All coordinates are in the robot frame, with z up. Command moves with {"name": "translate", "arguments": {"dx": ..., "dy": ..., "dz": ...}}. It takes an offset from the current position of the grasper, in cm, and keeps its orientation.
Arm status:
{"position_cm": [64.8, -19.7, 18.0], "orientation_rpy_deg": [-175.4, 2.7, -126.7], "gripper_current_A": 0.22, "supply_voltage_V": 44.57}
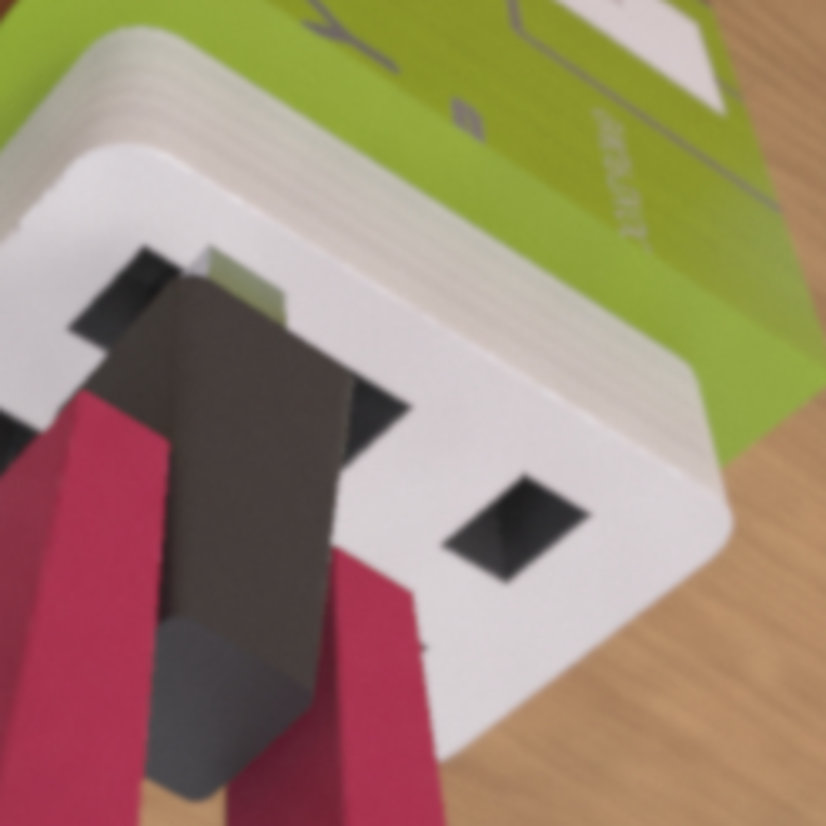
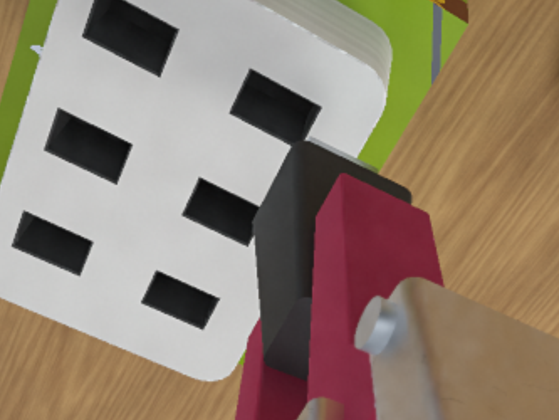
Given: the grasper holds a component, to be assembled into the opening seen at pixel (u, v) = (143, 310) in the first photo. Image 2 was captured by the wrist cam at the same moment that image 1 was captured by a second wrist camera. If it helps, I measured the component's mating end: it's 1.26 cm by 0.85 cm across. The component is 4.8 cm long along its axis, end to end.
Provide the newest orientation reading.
[-175.4, 2.7, -126.7]
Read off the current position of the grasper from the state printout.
[64.8, -19.7, 18.0]
